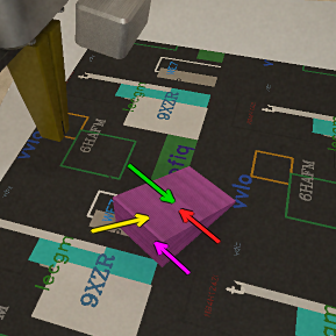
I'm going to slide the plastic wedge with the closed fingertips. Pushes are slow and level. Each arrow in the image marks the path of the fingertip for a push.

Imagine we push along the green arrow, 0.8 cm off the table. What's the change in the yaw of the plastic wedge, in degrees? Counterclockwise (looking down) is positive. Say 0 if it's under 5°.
-24
